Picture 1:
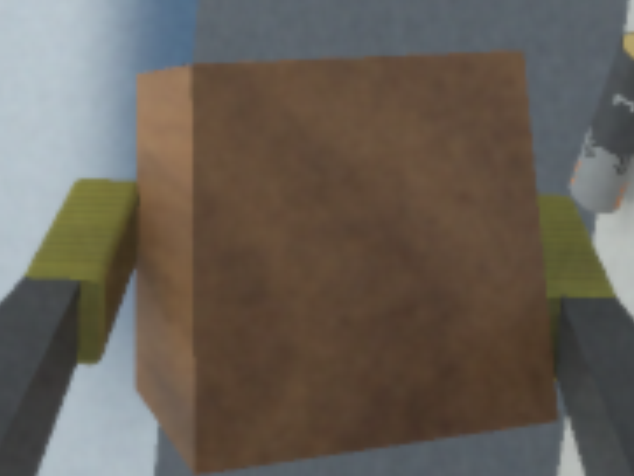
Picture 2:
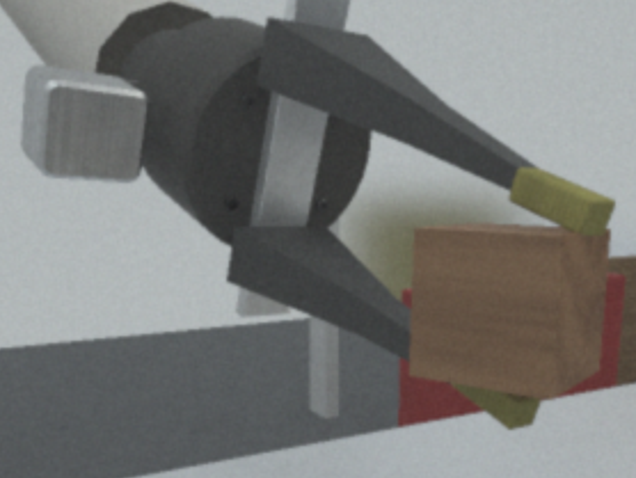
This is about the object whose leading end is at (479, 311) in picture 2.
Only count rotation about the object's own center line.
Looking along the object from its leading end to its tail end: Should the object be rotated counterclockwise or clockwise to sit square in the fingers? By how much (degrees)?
17.2 deg clockwise

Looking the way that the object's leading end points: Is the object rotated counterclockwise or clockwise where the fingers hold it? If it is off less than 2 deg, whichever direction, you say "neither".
Clockwise
